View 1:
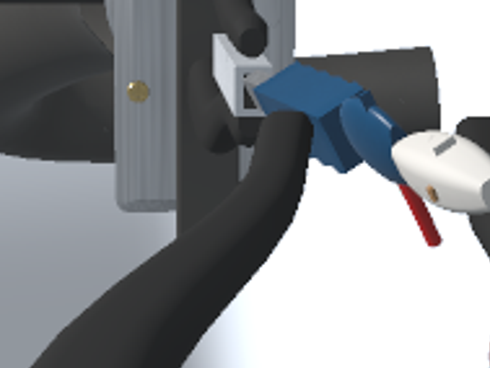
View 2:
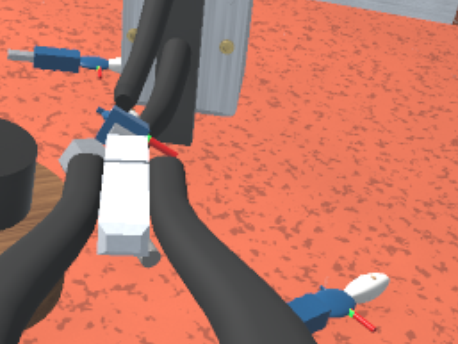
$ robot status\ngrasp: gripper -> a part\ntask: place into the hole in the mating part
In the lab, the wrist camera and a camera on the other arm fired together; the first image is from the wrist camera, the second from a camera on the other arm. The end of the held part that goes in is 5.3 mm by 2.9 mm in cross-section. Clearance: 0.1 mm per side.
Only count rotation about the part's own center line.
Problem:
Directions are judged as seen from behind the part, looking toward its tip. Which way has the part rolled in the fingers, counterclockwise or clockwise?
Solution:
counterclockwise
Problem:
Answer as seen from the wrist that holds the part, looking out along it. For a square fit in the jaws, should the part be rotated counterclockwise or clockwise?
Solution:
clockwise
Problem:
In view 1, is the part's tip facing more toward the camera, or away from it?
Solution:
away
